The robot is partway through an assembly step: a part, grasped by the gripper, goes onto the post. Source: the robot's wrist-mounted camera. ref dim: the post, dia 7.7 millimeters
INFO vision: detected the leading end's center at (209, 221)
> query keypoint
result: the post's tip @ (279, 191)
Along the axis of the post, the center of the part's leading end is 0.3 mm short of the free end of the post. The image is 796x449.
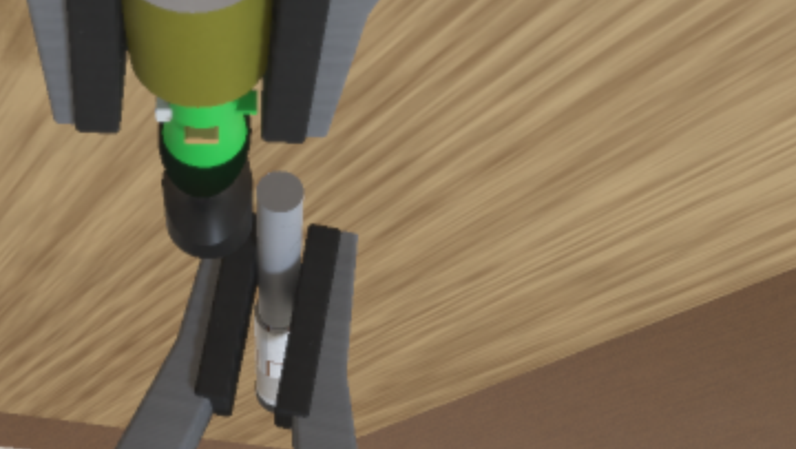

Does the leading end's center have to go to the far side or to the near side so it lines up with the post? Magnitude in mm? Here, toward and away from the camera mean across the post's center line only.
Far side, 5.0 mm
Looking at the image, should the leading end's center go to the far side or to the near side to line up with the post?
Far side
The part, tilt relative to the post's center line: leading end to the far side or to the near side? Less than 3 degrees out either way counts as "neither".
neither
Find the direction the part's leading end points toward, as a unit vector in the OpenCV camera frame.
[0.01, 0.54, 0.84]
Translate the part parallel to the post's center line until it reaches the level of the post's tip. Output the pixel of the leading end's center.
(209, 222)
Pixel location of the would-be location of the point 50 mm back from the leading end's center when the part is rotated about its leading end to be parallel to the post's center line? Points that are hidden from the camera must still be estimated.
(192, 38)
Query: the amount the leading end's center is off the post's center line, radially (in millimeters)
12.5 mm
